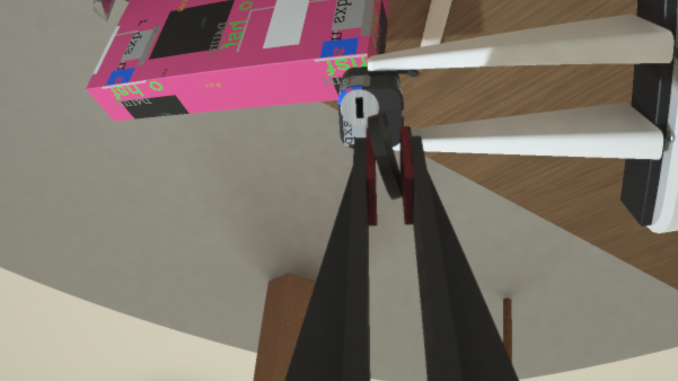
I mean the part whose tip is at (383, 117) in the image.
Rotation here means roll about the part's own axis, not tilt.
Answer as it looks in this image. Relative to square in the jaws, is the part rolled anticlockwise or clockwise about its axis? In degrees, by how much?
anticlockwise, 16.2°
